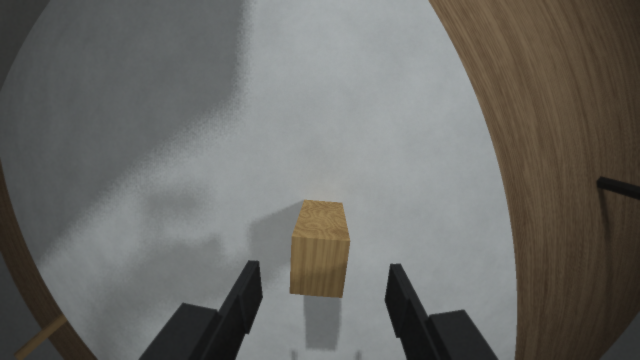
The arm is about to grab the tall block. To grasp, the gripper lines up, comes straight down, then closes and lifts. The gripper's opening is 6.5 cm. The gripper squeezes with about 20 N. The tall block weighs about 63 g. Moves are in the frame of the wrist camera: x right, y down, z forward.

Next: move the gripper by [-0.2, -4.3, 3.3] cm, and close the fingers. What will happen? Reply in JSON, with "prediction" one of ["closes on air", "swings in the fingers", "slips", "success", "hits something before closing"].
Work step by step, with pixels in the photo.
Open fingertips: [268, 193] and [373, 195]
Their height above the table: 6.0 cm
Way in: clear.
Between the pads: nothing. They close 0.8 cm to the side of it.
Answer: {"prediction": "closes on air"}

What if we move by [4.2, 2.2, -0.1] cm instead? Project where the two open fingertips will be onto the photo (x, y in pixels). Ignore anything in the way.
[342, 318] and [453, 309]

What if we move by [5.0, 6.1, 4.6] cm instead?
[346, 329] and [427, 323]

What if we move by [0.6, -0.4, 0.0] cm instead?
[273, 272] and [399, 273]

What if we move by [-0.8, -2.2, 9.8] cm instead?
[276, 213] and [350, 215]
